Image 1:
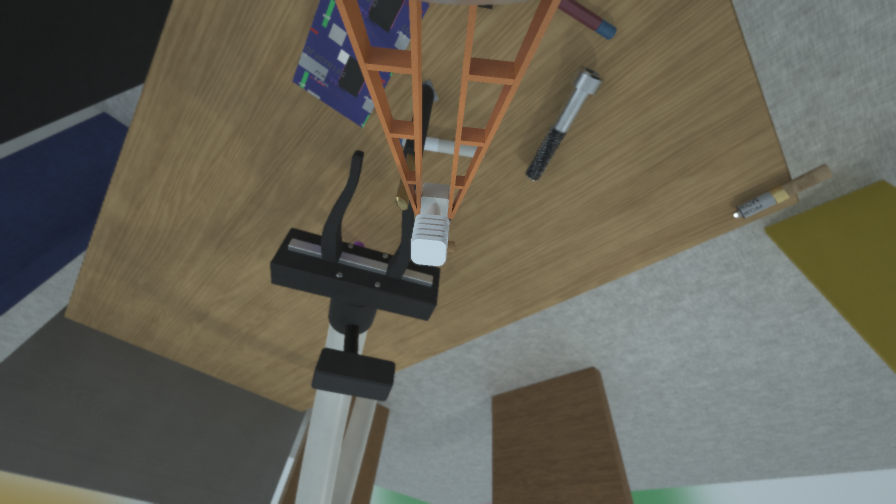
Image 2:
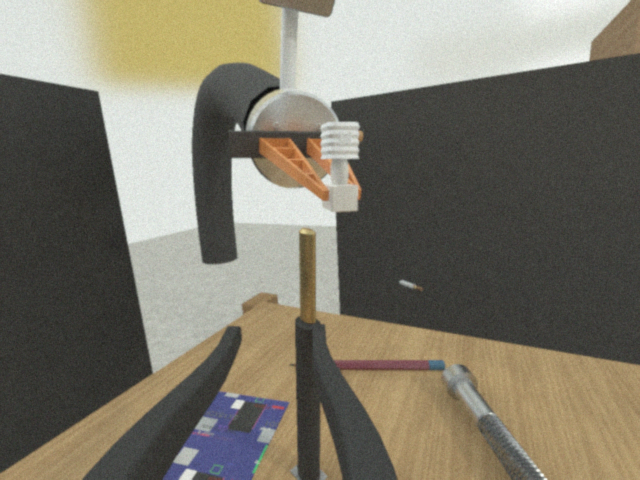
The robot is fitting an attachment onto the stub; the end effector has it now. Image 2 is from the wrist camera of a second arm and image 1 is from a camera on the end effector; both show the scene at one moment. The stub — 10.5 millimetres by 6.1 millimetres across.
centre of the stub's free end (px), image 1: (401,205)
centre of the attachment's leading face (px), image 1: (436,197)
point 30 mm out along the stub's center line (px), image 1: (392,242)
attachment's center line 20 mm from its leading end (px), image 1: (432,221)
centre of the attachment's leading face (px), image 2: (339,209)
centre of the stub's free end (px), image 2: (307,228)
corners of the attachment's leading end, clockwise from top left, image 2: (321,207), (345,206), (358,210), (331,212)
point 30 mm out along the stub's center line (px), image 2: (306,164)
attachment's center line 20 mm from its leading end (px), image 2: (339,170)
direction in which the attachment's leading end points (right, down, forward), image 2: [0.01, 0.97, 0.24]
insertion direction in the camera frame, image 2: [-0.01, 0.96, 0.28]
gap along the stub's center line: 6 mm
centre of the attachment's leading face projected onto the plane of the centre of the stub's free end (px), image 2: (338,220)
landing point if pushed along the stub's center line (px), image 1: (437,190)

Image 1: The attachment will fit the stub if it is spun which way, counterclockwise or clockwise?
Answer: counterclockwise

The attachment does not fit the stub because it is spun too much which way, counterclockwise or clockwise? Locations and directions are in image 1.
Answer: clockwise

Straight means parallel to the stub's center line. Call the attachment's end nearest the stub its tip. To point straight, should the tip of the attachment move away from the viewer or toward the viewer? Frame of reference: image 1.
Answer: toward

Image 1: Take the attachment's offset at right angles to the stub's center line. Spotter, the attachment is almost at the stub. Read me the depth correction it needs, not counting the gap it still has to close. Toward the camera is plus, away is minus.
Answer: -16 mm

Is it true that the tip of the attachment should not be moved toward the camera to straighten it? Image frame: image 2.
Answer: Yes

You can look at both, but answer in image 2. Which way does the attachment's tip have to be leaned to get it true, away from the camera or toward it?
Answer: Away
